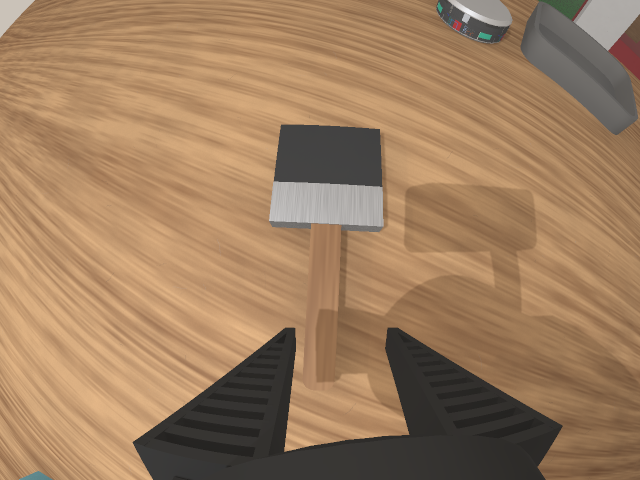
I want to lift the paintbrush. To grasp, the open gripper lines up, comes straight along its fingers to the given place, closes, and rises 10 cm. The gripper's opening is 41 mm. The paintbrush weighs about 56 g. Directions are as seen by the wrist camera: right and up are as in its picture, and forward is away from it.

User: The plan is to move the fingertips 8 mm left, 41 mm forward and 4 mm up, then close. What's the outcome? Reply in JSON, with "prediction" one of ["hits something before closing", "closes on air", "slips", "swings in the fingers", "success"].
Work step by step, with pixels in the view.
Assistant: Open fingertips: [286, 309] and [357, 310]
Their height above the table: 8 mm
Way in: clear.
The fingers overlap it by 7 mm from their tips.
Width at the pads: 18 mm
Once gripped, the pads press on it head-on.
Weight: about 56 g
Center of mass: [326, 213]
The pads can hold that.
Answer: {"prediction": "success"}

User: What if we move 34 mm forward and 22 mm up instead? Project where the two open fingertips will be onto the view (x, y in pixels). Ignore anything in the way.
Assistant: [299, 280] and [373, 281]

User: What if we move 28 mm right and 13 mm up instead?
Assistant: [357, 310] and [443, 307]

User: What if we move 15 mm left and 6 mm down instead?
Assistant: [264, 349] and [354, 351]

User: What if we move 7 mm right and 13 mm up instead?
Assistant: [311, 310] and [402, 309]
